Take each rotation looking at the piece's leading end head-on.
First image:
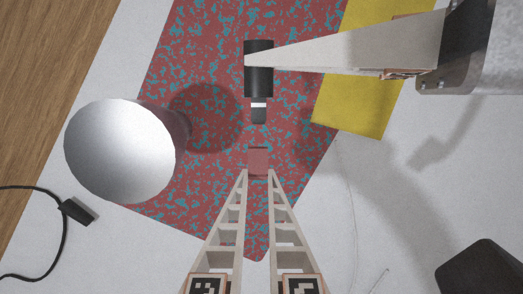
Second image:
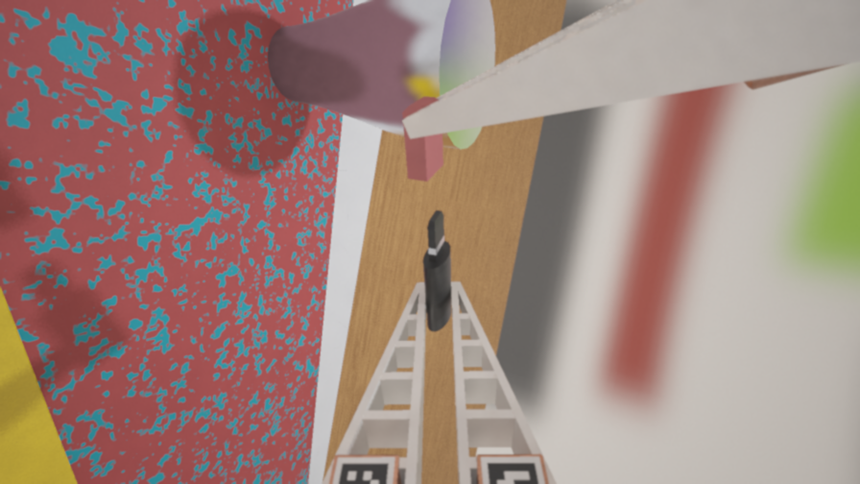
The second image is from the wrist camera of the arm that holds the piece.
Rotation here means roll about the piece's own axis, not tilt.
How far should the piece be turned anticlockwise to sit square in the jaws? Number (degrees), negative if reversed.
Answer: 19
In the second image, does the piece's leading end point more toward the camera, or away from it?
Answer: Toward
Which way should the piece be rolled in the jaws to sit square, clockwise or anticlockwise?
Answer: Anticlockwise
